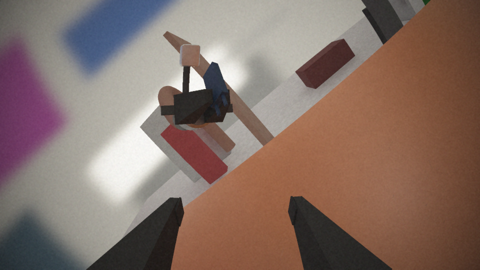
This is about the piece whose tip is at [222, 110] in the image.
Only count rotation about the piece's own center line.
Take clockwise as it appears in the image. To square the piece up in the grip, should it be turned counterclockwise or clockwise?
counterclockwise
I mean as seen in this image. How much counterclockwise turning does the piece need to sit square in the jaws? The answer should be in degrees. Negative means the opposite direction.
+15
